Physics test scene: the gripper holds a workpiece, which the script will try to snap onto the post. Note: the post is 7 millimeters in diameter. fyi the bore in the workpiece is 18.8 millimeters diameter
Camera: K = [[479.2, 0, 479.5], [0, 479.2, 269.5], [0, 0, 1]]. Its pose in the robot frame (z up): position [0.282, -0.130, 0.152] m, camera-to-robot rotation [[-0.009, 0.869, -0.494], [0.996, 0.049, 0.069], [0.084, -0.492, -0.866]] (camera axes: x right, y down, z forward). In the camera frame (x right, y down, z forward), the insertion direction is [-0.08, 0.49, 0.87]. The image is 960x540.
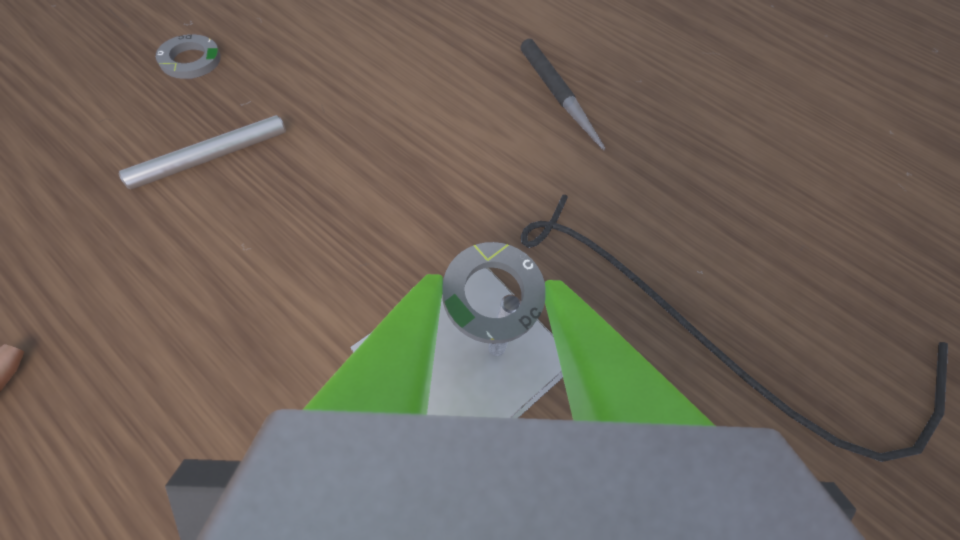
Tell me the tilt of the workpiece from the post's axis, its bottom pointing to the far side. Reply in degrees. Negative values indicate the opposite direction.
+7
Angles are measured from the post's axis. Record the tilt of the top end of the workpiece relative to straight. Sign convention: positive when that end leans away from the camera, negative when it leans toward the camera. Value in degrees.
-7°
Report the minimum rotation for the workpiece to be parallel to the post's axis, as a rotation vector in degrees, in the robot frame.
[0, -7, 0]
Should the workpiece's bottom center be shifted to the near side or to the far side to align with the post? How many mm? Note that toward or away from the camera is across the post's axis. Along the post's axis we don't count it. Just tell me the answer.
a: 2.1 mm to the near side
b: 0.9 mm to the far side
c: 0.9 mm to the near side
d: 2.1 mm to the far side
d
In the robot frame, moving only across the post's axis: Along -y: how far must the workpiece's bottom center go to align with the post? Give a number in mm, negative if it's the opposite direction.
-7.0
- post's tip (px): (511, 302)
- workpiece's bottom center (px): (492, 294)
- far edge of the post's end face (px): (513, 295)
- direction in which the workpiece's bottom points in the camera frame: [-0.09, 0.38, 0.92]
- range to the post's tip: 16.1 cm
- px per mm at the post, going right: 3.0
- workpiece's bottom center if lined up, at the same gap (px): (514, 294)
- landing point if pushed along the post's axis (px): (490, 302)
